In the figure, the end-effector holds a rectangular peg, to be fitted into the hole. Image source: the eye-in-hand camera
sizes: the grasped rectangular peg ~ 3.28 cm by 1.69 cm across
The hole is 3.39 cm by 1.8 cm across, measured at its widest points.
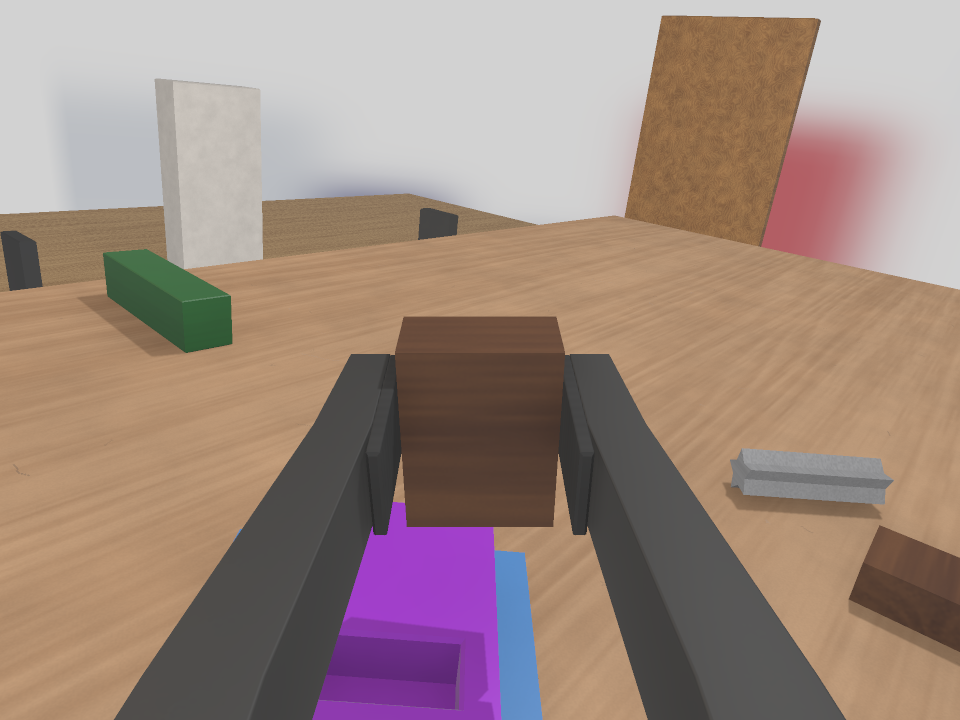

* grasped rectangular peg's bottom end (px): (479, 501)
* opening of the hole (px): (384, 666)
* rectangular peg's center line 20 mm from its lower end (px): (479, 431)
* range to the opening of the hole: 16.4 cm
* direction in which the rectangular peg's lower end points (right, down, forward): [0.00, 0.88, 0.47]
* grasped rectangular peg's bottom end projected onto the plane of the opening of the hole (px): (466, 607)
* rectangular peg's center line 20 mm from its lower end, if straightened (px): (489, 426)
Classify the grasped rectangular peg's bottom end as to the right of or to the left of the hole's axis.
right
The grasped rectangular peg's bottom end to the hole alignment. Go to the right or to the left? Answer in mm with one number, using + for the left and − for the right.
18
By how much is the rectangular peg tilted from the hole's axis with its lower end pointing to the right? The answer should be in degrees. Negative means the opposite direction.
6.0
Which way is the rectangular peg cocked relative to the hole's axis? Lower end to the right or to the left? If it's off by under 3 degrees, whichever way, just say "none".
right
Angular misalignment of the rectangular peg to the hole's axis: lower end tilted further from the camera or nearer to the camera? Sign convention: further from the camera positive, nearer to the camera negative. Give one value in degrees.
6.5
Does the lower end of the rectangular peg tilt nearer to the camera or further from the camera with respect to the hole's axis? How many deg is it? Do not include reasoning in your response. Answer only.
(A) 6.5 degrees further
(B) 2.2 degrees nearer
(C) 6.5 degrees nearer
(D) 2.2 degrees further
A
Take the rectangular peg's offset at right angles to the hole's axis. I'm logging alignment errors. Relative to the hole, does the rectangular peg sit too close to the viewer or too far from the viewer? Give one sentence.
It sits too far from the viewer.
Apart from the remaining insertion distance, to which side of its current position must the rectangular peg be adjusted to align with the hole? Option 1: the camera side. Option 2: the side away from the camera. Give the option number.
1
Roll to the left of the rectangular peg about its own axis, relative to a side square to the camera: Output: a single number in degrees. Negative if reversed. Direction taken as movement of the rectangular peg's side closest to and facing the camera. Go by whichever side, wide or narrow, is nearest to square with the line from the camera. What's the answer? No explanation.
0.0
